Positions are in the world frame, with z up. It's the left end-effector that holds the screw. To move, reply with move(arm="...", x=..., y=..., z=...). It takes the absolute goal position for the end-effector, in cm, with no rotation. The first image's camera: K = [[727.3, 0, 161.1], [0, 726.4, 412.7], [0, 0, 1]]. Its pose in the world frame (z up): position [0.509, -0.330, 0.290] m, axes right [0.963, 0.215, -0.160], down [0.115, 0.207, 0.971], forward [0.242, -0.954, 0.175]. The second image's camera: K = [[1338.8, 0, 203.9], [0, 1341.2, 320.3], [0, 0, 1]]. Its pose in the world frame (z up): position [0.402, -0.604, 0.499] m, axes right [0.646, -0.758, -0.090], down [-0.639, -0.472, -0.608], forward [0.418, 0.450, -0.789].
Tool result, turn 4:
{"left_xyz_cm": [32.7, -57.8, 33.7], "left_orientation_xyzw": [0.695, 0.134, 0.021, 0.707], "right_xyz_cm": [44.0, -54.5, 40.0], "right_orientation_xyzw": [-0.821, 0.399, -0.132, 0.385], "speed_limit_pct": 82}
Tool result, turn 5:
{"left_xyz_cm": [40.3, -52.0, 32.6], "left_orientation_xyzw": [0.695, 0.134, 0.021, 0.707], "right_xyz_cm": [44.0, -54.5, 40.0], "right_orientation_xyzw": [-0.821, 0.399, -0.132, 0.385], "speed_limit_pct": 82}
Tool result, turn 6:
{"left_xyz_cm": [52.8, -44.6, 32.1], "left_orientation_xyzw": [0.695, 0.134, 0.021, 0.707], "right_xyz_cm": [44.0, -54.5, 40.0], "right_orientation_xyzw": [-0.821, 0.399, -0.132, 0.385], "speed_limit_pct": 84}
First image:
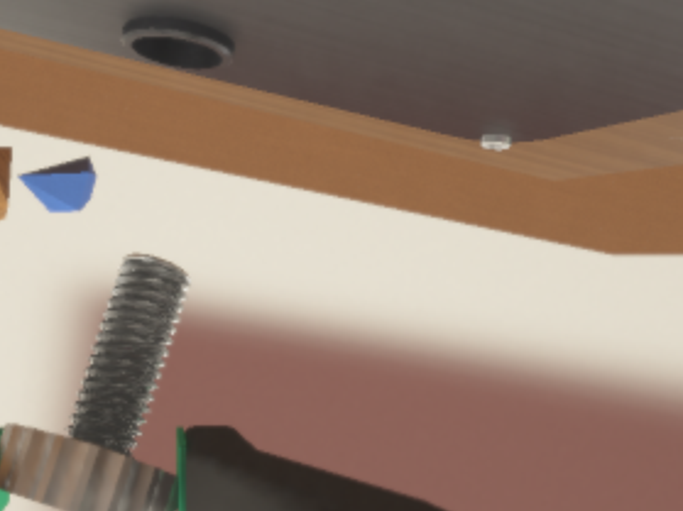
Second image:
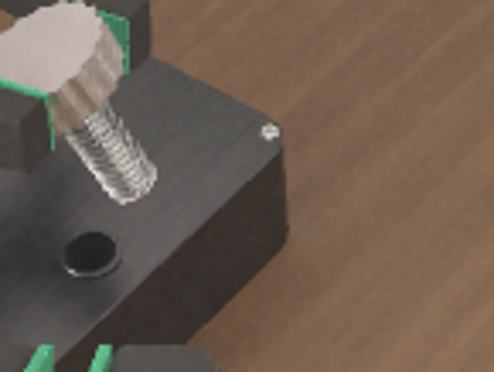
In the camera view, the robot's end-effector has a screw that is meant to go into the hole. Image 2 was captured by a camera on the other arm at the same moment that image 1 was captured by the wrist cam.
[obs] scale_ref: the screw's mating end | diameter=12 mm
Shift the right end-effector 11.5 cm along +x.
move(arm="right", x=55.5, y=-54.5, z=40.0)

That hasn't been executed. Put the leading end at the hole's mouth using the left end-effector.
move(arm="left", x=52.3, y=-43.2, z=29.3)

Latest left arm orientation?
[0.695, 0.134, 0.021, 0.707]
